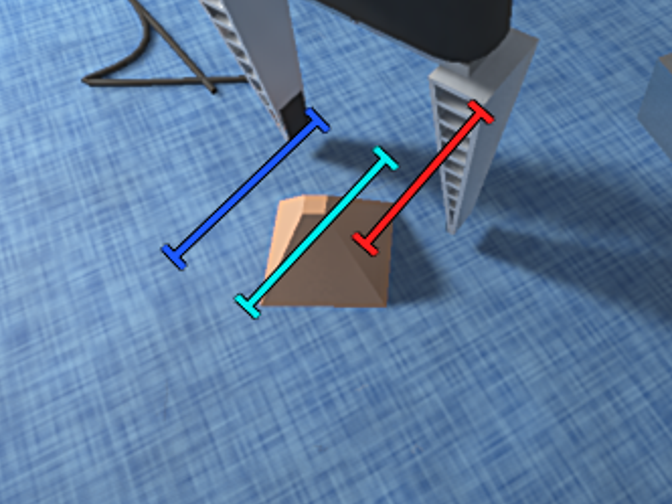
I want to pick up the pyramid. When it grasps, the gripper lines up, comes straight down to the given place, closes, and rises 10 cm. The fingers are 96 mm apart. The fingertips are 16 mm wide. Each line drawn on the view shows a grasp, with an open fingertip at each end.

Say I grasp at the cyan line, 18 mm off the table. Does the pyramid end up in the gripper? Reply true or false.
false
